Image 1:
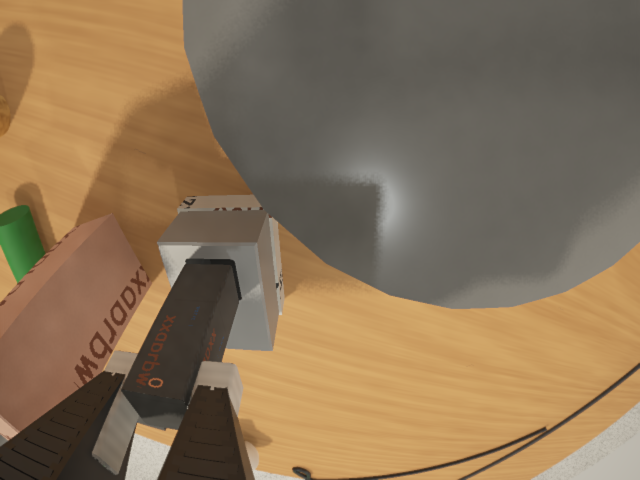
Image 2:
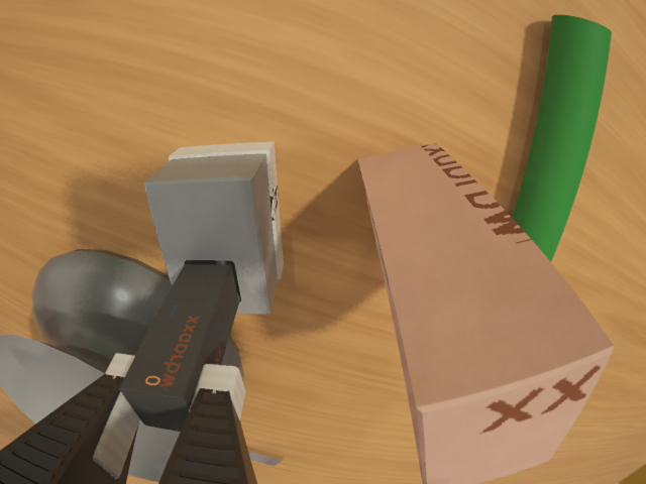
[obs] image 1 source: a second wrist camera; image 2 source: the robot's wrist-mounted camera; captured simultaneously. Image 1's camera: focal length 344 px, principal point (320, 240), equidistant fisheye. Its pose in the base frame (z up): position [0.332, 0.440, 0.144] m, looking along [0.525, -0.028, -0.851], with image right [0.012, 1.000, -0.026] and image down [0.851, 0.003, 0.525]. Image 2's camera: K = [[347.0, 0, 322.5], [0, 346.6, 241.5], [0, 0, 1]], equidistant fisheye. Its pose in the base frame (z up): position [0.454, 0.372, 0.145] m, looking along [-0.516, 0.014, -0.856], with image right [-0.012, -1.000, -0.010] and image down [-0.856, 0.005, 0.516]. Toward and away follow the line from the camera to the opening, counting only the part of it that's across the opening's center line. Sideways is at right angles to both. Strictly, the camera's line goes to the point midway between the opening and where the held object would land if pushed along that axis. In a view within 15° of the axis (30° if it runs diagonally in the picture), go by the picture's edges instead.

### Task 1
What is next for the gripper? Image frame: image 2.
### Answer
It's lined up and straight, so guide it straight in.
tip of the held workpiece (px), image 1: (211, 284)
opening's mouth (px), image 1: (213, 280)
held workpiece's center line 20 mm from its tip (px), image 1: (191, 334)
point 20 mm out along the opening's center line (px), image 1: (193, 328)
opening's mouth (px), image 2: (213, 282)
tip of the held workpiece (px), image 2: (211, 285)
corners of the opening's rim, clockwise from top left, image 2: (183, 260), (234, 260), (242, 302), (194, 301)
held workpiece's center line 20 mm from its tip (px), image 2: (191, 334)
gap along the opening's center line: 2 mm
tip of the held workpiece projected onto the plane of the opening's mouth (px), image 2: (213, 281)
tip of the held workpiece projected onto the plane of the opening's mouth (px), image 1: (213, 280)
